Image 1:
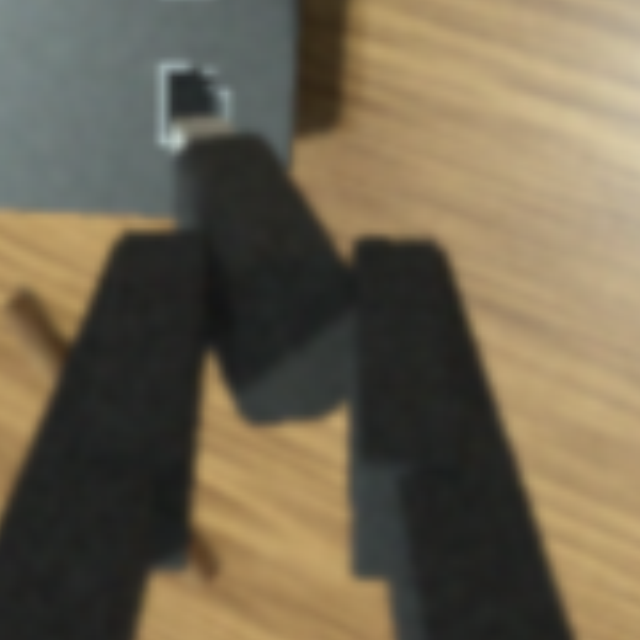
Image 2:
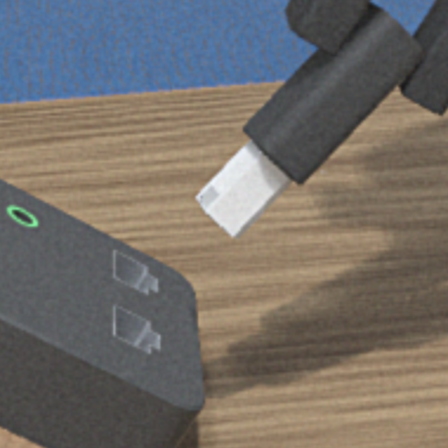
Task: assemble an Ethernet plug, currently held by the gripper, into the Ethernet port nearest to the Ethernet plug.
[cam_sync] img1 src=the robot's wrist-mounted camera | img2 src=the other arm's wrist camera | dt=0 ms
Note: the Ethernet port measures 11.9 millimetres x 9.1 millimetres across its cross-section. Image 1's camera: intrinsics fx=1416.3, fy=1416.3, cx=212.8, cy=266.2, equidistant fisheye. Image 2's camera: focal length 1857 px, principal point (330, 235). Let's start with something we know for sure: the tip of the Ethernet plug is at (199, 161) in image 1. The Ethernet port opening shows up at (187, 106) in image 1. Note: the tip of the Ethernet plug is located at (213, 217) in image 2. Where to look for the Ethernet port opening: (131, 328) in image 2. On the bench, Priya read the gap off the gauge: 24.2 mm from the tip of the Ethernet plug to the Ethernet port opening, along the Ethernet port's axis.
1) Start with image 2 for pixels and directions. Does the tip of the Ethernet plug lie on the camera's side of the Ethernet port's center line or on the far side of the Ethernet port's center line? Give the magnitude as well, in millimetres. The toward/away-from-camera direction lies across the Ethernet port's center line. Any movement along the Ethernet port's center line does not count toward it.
7 mm to the far side
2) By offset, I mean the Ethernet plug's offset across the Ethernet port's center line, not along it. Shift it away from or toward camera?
Toward
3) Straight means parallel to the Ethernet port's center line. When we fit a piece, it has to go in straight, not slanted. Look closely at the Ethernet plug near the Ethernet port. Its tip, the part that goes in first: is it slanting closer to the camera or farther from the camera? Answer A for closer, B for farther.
A
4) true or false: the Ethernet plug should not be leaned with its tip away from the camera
false
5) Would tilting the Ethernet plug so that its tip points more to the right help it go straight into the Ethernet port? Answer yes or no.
yes
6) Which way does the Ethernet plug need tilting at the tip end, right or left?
Right
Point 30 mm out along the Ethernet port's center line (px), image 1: (170, 227)
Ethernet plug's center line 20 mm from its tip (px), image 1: (232, 225)
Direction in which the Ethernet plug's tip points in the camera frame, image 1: [-0.19, -0.42, 0.89]
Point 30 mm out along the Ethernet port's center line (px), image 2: (216, 196)
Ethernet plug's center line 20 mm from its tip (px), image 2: (289, 137)
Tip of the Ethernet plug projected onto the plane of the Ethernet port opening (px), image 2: (146, 321)
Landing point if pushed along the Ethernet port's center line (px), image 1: (210, 69)
